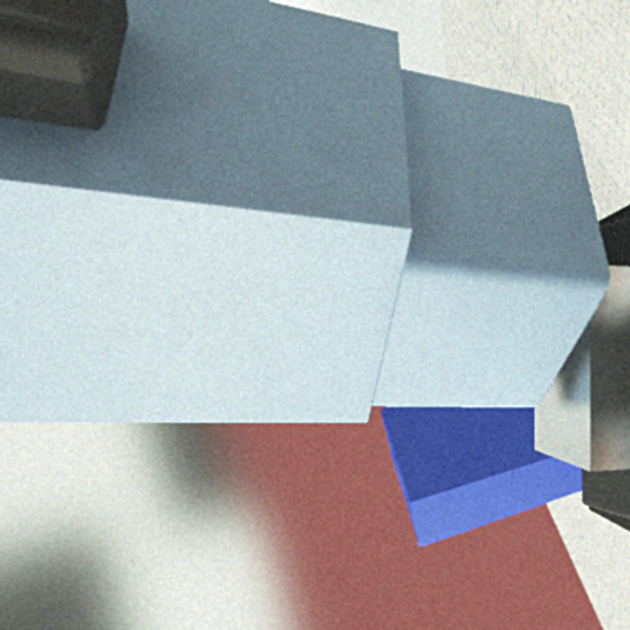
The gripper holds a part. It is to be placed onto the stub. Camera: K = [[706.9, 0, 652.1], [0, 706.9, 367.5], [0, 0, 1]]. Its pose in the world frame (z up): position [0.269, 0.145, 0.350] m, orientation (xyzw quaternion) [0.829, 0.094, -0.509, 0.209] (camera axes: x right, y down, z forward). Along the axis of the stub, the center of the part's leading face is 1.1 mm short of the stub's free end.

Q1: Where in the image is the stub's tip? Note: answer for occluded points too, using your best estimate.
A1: [559, 367]

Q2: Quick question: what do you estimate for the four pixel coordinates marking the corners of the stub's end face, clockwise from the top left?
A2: [535, 286], [590, 264], [590, 471], [535, 449]

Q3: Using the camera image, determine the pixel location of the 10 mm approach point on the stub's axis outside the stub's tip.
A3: [483, 367]

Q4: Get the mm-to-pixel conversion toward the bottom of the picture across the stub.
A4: 7.5

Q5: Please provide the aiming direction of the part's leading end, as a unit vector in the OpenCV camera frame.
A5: [0.89, 0.04, 0.46]

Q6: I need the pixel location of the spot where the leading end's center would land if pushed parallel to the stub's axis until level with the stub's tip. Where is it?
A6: [559, 262]

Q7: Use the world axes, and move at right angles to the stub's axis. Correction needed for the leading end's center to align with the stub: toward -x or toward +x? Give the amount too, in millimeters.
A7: +x, 5 mm

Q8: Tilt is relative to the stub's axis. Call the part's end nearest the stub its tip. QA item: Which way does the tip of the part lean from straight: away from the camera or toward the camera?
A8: The tip leans 3° away from the camera.

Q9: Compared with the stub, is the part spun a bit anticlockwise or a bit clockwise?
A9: anticlockwise

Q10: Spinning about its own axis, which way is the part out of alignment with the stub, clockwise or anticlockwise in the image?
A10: It's out anticlockwise.

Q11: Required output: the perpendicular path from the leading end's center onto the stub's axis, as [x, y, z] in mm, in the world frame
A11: [5.0, -12.5, 3.5]

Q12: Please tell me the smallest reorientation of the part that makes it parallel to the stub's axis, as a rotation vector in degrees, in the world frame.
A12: [3, -2, 1]

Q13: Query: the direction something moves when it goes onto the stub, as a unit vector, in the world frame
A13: [0.08, -0.24, -0.97]

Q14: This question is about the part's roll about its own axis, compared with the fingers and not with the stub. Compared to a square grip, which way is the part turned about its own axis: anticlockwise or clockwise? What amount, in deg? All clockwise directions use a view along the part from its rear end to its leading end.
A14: 0°

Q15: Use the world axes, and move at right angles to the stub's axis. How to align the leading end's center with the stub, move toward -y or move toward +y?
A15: -y

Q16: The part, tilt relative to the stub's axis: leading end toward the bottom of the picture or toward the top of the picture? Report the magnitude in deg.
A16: Down, 2°
